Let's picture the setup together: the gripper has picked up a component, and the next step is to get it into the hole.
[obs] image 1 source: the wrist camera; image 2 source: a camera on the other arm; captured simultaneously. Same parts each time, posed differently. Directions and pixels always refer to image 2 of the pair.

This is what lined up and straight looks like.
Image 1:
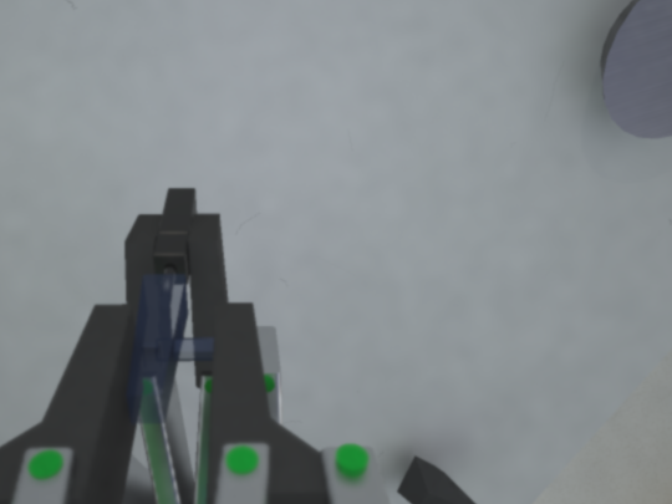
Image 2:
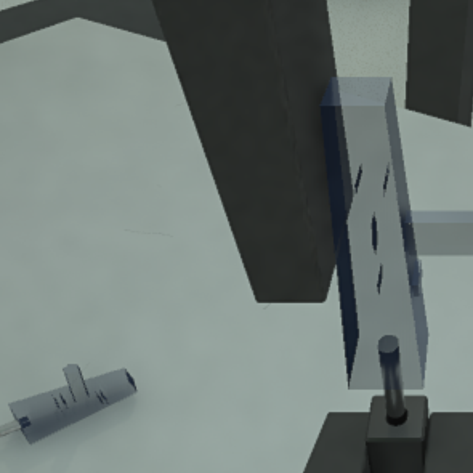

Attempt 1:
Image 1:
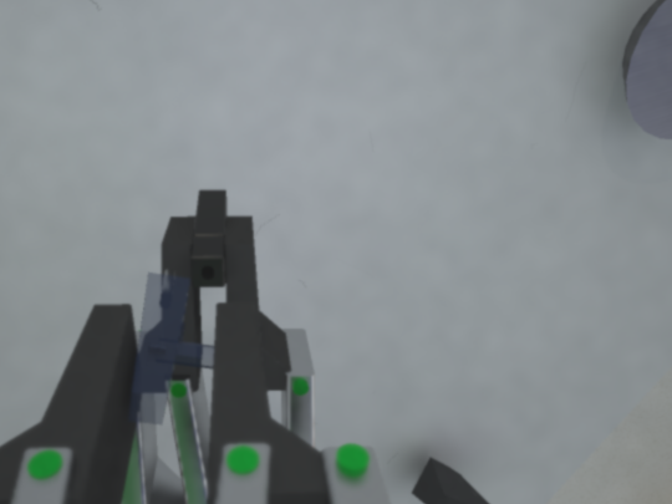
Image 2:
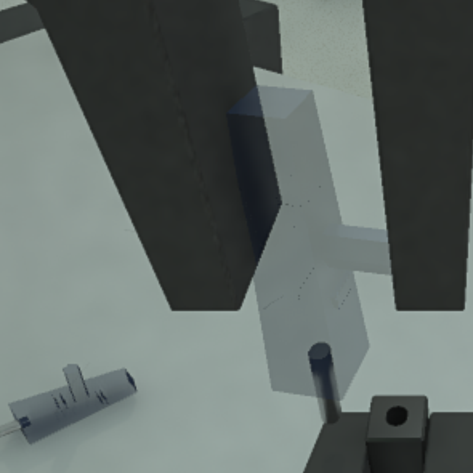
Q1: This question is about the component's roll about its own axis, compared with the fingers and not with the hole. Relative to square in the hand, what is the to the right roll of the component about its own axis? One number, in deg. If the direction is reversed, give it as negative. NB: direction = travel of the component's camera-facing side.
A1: -12
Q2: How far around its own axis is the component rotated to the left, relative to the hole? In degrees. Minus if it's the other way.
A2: 12
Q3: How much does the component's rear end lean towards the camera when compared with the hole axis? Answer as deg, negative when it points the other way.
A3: 0
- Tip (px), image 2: (331, 415)
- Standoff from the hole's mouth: 0 mm

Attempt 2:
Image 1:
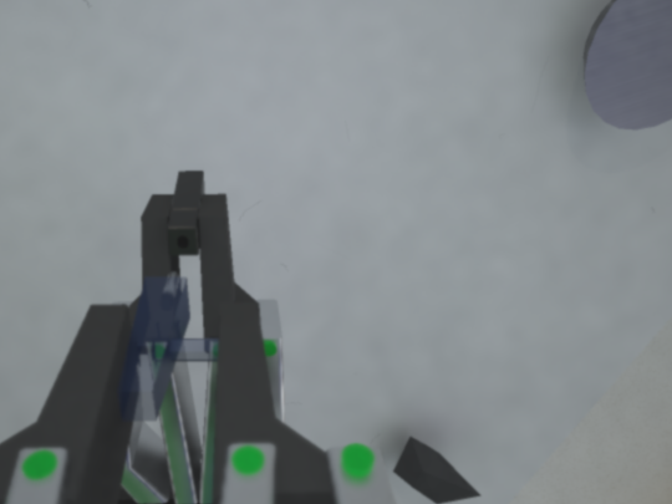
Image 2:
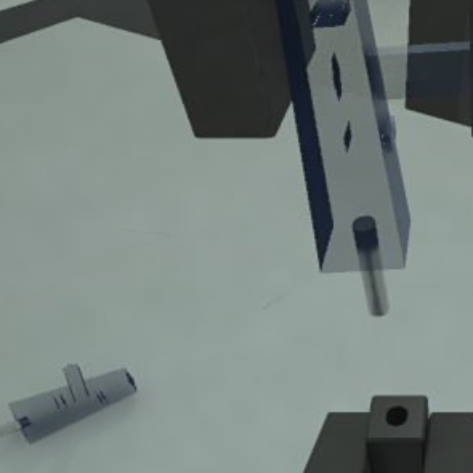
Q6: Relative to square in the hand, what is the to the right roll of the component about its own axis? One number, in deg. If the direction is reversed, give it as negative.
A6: 1
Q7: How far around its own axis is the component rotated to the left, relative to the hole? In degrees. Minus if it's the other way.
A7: -1
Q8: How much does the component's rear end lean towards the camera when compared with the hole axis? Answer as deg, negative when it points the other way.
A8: -3
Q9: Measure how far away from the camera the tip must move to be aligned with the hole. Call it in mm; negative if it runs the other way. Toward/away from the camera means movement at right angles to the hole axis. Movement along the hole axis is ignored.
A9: -1
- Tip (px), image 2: (379, 309)
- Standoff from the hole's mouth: 19 mm

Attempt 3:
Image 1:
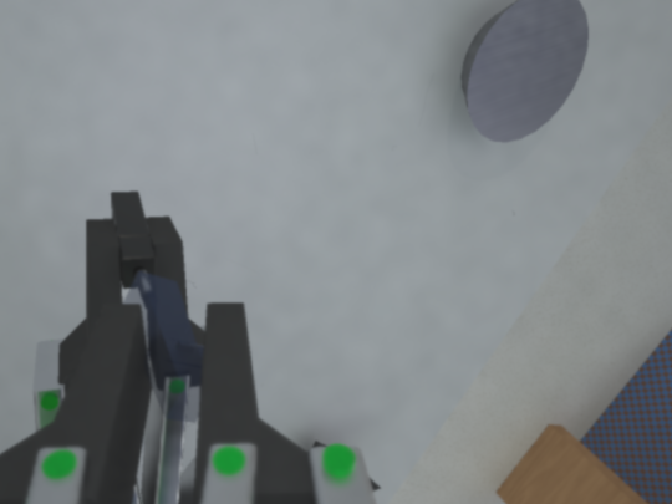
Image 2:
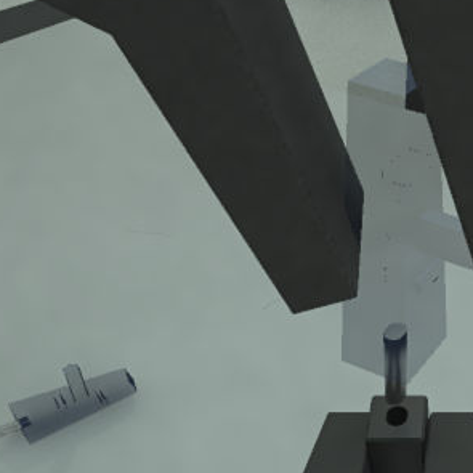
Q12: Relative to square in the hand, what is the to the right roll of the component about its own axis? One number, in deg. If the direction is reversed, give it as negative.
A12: -31
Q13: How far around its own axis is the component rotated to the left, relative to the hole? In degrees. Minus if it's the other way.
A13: 25
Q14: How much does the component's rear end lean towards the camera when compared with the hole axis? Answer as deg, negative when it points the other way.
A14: 1
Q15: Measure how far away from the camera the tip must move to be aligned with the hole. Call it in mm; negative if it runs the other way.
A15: -1
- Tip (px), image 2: (395, 396)
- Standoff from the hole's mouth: 3 mm

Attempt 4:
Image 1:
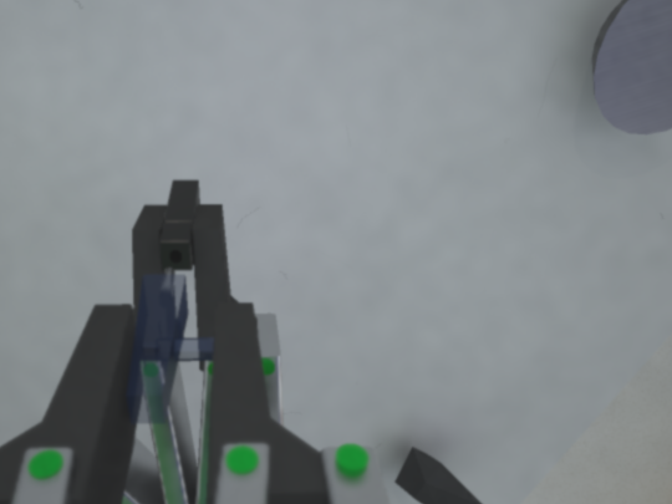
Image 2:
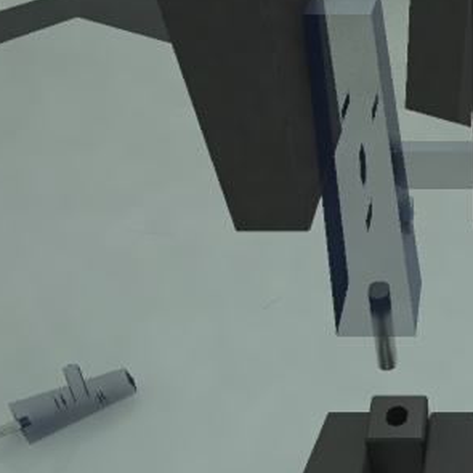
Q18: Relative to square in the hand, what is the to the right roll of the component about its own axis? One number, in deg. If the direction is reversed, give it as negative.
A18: 0
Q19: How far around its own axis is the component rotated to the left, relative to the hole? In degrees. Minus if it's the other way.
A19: 0
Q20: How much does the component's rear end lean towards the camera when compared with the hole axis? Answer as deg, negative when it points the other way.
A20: 0
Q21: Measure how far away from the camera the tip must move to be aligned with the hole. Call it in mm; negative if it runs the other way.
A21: -1
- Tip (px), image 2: (387, 362)
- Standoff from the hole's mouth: 9 mm

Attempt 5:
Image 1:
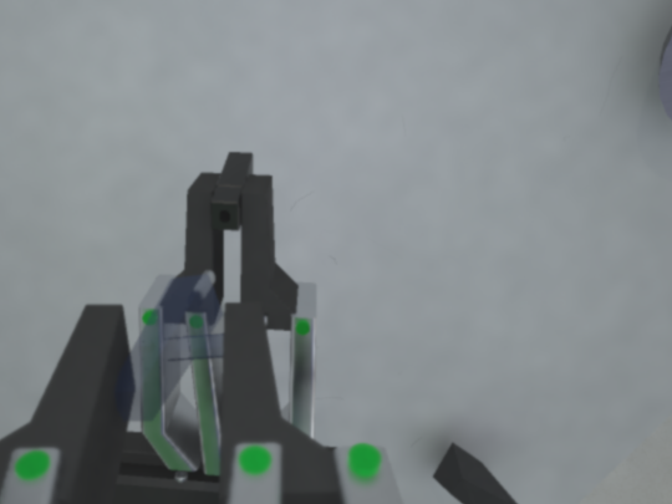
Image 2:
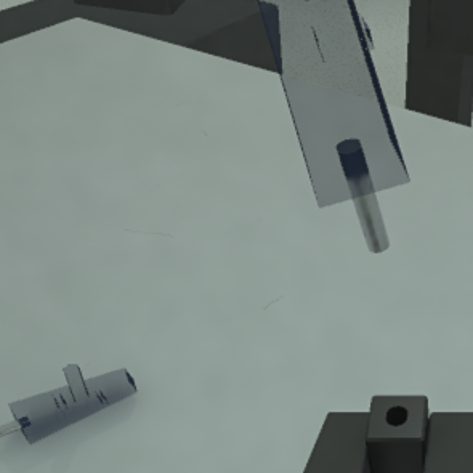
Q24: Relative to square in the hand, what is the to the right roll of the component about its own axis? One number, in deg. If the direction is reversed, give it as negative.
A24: 17
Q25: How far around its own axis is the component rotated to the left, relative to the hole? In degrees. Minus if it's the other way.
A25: -17
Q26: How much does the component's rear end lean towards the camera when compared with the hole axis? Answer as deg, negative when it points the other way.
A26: -2
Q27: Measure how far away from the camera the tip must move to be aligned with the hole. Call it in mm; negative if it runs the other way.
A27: 1
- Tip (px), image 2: (378, 244)
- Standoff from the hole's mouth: 30 mm
